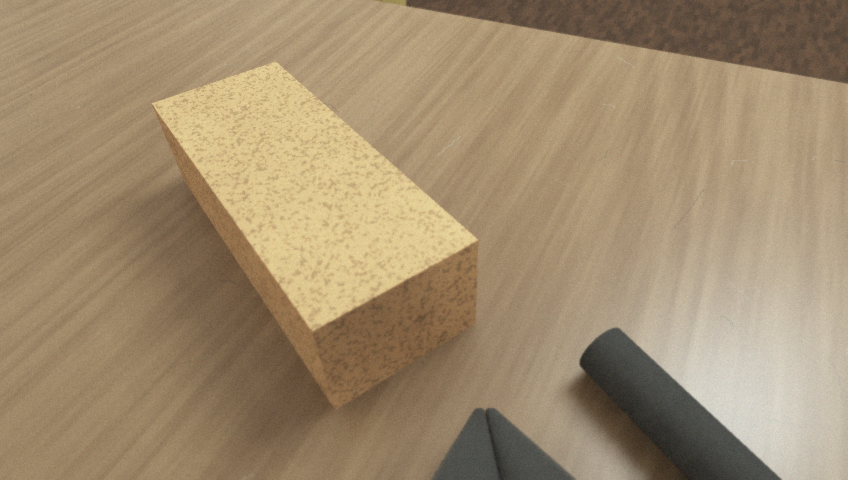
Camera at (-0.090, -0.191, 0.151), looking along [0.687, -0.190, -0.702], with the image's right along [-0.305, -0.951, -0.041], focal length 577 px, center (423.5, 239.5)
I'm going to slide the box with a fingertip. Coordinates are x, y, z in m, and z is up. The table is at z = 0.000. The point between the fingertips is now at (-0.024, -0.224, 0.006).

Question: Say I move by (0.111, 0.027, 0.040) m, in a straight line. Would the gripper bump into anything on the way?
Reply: Yes

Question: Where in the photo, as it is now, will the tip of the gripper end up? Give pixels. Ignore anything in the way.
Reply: (291, 112)

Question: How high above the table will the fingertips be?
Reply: 0.047 m

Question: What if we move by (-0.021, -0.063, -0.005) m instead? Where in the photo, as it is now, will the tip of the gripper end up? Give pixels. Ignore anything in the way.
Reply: (733, 441)

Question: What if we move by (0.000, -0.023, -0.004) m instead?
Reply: (560, 416)
